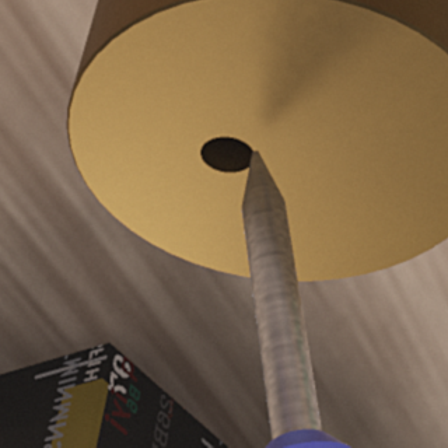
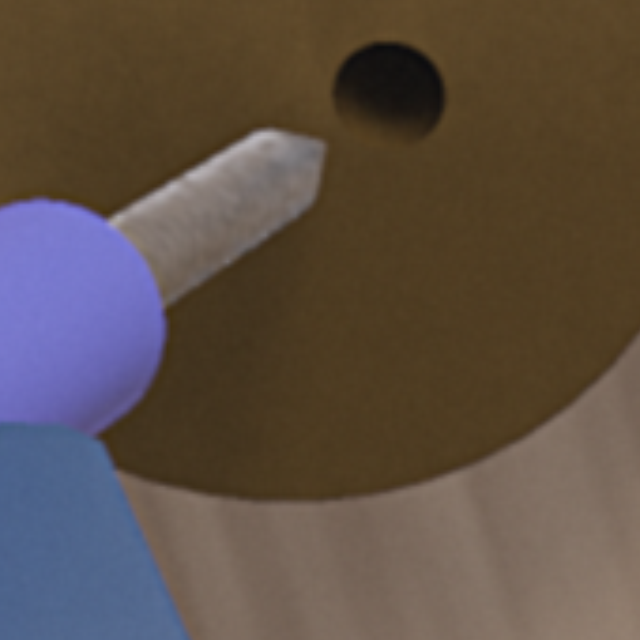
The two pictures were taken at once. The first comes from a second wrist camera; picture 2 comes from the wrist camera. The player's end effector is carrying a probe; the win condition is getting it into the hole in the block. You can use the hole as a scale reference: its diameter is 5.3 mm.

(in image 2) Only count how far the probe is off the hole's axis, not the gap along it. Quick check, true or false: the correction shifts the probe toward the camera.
True
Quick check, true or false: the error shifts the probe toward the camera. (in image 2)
False
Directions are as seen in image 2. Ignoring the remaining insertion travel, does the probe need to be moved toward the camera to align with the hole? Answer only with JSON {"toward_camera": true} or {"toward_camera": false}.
{"toward_camera": true}
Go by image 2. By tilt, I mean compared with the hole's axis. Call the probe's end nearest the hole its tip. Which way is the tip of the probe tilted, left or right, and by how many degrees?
Right, 13 degrees
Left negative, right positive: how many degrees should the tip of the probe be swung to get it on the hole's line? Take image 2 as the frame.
-13°
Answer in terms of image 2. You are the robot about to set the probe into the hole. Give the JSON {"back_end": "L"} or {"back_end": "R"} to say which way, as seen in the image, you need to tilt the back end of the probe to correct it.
{"back_end": "R"}
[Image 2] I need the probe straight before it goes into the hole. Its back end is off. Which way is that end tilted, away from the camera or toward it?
Toward the camera.
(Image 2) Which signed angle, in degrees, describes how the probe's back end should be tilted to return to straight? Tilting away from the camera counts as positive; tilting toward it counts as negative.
+3°
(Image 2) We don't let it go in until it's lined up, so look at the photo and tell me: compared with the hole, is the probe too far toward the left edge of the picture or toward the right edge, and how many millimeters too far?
Toward the left edge, 2.3 mm
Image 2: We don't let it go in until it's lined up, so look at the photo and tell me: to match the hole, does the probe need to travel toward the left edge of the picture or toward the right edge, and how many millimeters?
Toward the right edge, 2.3 mm
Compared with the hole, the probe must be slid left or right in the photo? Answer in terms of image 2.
Right
